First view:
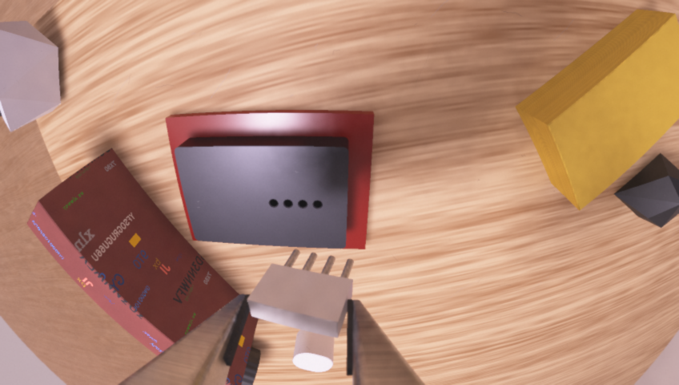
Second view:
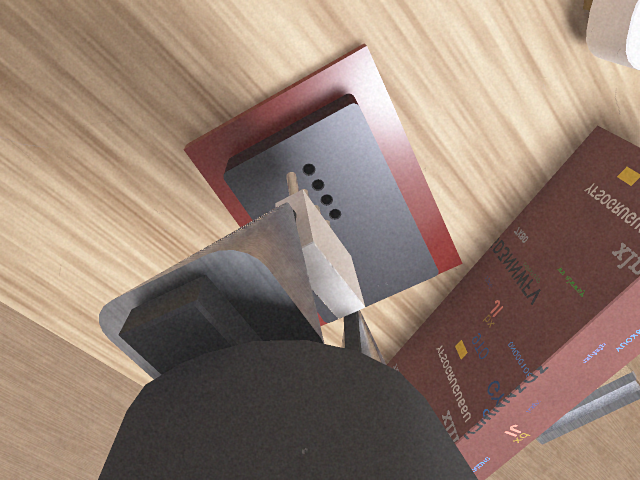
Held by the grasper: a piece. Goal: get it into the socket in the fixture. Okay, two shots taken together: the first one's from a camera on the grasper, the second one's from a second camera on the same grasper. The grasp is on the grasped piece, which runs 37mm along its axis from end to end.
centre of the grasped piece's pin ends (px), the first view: (322, 256)
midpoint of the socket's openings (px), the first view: (295, 204)
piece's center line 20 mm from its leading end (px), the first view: (307, 288)
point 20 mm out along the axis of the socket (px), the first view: (289, 225)
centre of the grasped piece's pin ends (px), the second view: (309, 201)
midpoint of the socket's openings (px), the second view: (322, 192)
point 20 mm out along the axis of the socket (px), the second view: (325, 214)
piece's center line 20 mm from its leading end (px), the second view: (318, 242)
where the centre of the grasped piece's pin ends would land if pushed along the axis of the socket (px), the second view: (305, 156)
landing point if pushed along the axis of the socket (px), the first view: (328, 207)
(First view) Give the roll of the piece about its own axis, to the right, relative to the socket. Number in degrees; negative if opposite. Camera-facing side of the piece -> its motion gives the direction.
-0.9
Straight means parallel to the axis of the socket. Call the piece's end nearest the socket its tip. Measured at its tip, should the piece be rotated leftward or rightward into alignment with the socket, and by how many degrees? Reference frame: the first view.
Leftward, 13.4°
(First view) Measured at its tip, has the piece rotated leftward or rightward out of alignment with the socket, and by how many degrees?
Rightward, 13.4°
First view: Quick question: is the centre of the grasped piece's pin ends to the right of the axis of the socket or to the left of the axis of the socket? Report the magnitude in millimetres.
17.7 mm right
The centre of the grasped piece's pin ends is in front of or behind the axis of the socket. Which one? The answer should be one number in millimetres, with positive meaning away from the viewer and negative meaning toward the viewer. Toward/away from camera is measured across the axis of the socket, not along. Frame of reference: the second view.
-17.1
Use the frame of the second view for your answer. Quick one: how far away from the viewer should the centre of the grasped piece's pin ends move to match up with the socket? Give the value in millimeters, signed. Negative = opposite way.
17.1
